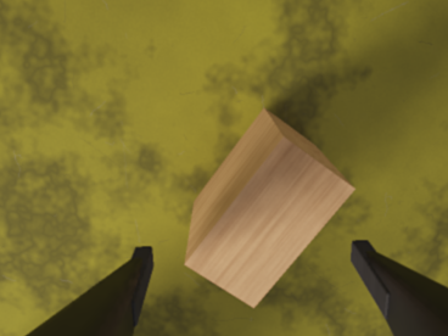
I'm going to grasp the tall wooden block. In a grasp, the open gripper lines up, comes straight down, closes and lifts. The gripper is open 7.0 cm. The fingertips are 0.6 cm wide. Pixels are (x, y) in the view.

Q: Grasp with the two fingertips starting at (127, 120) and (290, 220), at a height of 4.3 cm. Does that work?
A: No.
